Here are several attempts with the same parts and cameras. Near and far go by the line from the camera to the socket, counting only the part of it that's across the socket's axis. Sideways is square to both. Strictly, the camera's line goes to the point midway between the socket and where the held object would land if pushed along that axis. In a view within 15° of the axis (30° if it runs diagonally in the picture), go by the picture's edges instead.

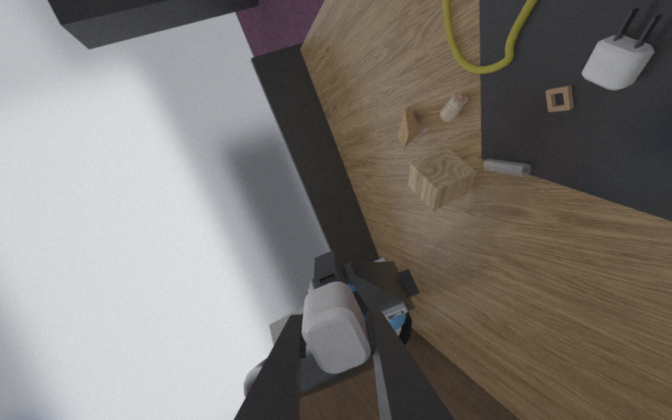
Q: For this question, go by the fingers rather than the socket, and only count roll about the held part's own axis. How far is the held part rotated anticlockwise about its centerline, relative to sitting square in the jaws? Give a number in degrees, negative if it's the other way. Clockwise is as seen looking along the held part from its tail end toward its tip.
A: 23
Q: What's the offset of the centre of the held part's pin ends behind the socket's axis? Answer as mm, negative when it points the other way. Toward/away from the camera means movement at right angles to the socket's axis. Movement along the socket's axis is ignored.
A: 0
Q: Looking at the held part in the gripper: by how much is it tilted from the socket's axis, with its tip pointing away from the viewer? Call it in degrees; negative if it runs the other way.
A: 0
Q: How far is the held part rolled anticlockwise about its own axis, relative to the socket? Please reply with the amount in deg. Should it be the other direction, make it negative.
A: 0
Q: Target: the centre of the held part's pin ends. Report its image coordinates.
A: [333, 289]
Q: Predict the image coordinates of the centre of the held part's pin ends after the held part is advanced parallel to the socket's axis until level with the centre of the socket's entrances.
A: [333, 289]

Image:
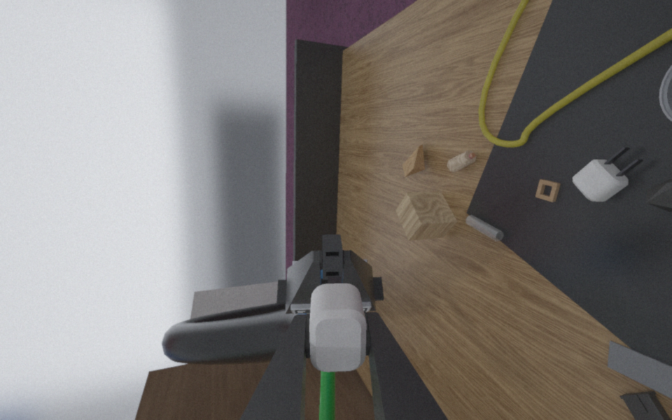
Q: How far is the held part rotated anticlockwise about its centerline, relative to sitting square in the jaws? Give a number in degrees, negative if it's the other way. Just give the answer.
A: 0
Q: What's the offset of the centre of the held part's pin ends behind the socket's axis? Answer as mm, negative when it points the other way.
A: 0
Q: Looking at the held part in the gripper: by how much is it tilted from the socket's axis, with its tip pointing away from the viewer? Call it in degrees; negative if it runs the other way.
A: 0
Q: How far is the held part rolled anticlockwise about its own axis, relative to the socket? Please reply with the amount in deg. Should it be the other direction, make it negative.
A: 0
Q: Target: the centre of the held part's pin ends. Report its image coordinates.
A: [334, 289]
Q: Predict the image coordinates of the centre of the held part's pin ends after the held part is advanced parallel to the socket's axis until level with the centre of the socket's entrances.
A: [332, 264]

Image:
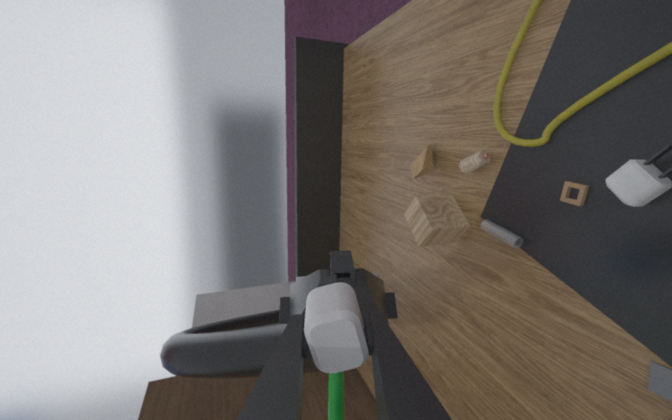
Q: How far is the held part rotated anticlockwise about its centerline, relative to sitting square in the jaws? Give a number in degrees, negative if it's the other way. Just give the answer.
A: 14
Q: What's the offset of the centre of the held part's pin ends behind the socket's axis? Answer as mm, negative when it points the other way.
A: -1
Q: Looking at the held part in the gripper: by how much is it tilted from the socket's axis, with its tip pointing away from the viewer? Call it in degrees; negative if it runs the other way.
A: -2
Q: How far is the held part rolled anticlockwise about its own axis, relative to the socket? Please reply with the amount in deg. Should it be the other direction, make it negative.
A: 13
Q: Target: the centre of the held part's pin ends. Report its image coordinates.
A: [333, 287]
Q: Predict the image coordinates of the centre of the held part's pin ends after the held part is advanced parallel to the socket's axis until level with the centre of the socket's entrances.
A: [333, 285]

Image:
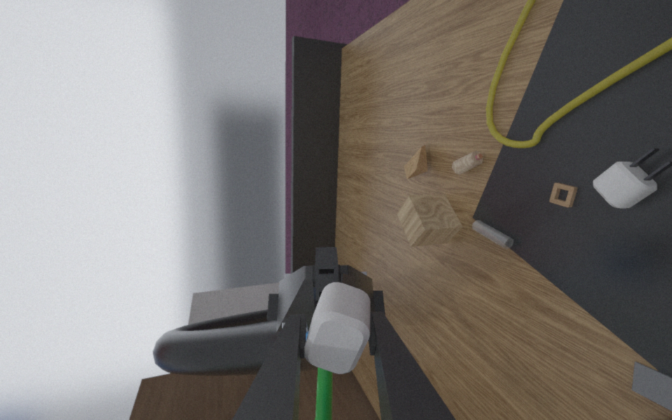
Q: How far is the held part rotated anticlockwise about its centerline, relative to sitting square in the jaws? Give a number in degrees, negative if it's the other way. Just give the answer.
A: -19
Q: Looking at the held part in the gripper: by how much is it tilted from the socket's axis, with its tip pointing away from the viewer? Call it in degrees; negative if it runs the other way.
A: -4
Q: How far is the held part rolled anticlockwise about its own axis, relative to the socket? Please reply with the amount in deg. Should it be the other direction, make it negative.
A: -19
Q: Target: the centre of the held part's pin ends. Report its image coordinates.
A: [344, 286]
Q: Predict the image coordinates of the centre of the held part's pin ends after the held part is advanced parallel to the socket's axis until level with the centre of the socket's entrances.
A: [344, 282]

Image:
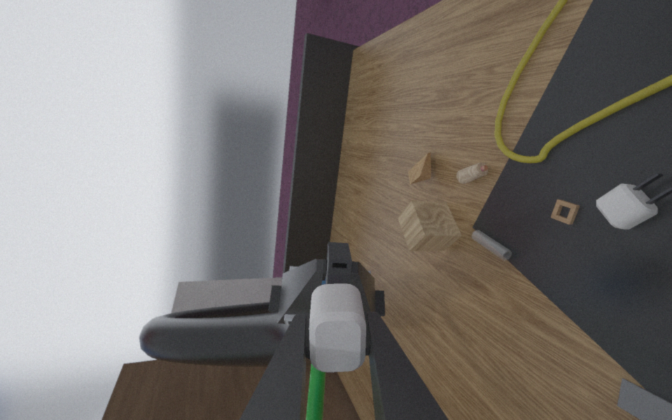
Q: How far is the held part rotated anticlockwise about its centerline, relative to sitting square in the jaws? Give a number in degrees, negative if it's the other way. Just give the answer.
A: 0
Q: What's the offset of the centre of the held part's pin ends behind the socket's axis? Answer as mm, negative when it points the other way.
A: 2
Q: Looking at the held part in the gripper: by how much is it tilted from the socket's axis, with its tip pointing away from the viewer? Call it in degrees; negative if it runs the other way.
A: -2
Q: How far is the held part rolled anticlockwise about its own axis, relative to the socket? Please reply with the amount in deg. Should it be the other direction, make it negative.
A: 5
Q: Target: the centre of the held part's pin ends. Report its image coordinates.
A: [335, 287]
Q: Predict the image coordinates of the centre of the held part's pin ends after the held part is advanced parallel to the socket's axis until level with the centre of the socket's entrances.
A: [334, 281]

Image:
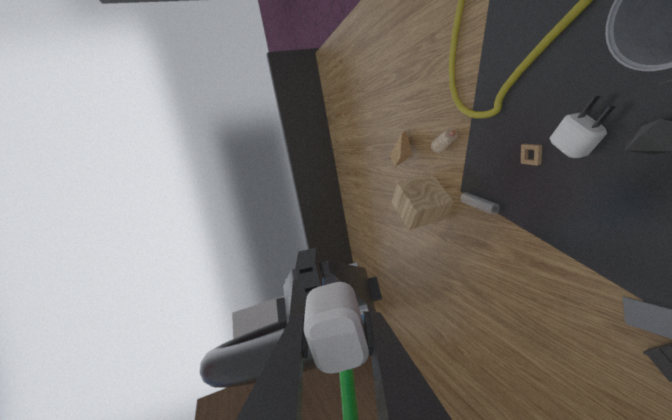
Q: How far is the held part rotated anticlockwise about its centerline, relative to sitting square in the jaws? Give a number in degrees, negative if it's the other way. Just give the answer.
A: 15
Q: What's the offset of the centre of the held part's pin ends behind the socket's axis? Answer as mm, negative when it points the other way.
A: -10
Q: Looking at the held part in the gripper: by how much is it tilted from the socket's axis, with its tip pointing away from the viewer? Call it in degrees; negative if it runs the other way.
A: 0
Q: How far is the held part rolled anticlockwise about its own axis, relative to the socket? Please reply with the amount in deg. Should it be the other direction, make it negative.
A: 3
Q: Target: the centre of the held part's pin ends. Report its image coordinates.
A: [333, 289]
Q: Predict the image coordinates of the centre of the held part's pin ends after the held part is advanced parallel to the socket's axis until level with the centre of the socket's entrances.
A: [331, 264]

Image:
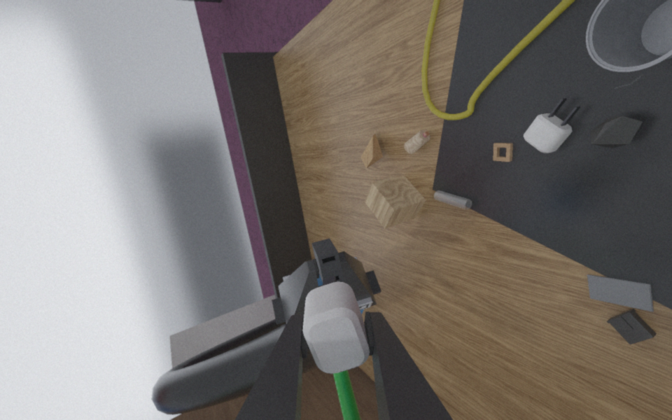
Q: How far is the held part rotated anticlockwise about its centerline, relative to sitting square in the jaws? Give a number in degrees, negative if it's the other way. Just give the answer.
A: 18
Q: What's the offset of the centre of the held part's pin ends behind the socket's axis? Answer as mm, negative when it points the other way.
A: -2
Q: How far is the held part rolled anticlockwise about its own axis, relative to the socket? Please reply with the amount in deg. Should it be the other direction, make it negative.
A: 7
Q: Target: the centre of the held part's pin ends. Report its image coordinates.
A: [333, 289]
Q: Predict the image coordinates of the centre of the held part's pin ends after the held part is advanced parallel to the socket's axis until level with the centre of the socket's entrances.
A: [324, 269]

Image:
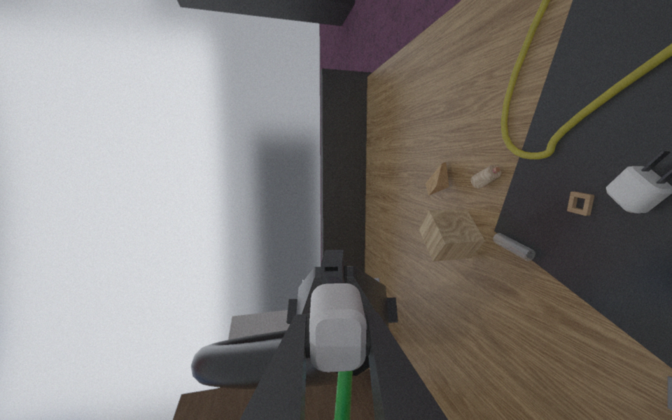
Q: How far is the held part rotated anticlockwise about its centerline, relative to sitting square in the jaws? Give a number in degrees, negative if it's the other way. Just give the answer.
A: 0
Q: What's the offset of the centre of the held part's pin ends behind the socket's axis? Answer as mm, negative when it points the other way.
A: -4
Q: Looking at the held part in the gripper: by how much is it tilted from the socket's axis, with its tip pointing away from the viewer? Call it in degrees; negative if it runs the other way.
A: -3
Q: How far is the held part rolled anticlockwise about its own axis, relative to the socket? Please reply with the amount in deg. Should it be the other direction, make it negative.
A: -2
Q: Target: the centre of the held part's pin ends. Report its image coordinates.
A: [334, 289]
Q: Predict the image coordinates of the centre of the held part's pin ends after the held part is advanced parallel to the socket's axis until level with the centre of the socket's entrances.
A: [336, 273]
